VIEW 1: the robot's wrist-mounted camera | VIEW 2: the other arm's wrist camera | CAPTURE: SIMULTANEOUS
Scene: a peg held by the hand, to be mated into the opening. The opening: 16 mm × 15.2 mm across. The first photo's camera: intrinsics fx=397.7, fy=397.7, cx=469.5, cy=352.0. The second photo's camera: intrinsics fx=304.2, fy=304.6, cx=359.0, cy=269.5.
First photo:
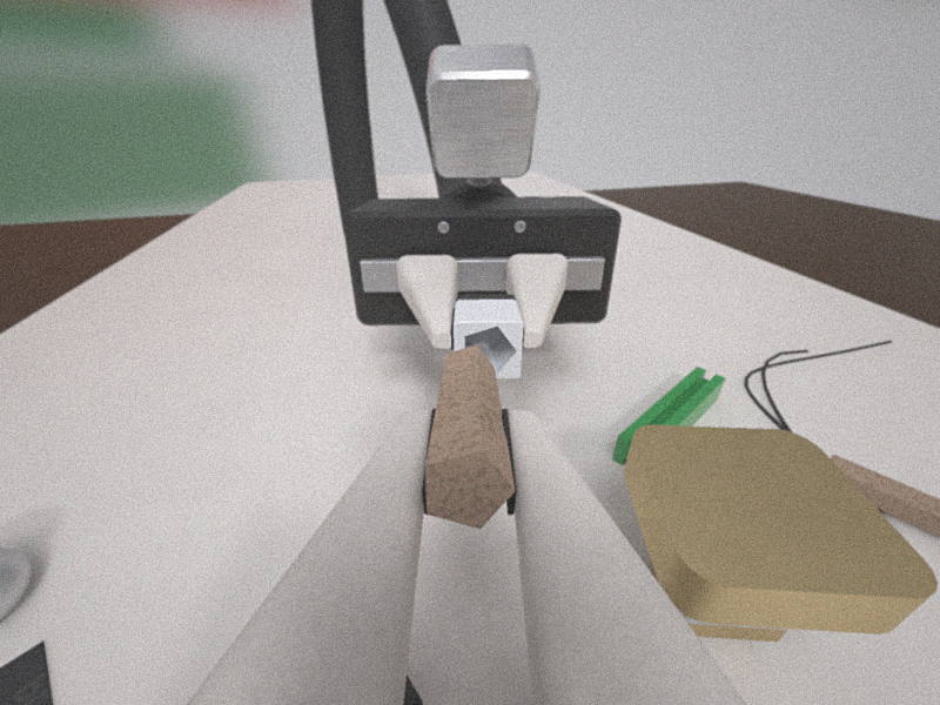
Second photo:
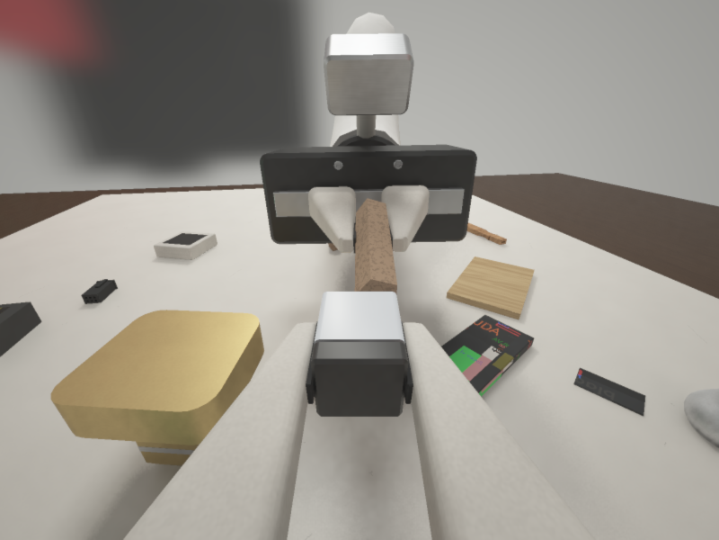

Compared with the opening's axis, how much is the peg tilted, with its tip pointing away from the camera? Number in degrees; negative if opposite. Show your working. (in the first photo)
Tip at [468, 368]
50 mm back along its center line: [465, 487]
If it were straight, that would be at [466, 527]
The difference has a component of 36.7 px towards the camera
At about 4.72 px/mm, that's 36.7 / 4.72 = 7.8 mm
Its tail end leans asin(7.8 / 50) = 9° that way, so its tip points away from the camera
Answer: 9

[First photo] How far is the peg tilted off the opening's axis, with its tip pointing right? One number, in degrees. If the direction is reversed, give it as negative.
0

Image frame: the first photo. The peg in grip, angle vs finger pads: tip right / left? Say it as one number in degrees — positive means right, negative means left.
0
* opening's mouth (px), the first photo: [488, 351]
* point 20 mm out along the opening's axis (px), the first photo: [491, 388]
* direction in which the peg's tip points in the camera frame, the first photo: [0.00, -0.31, 0.95]
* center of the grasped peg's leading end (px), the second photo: [377, 295]
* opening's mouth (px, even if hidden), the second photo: [359, 318]
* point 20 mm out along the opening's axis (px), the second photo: [359, 279]
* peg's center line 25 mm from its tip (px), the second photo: [374, 247]
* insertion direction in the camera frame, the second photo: [0.00, 0.52, -0.85]
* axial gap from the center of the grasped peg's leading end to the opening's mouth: 10.6 mm
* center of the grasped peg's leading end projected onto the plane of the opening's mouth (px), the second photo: [379, 317]
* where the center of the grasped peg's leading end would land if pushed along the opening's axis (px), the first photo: [468, 351]
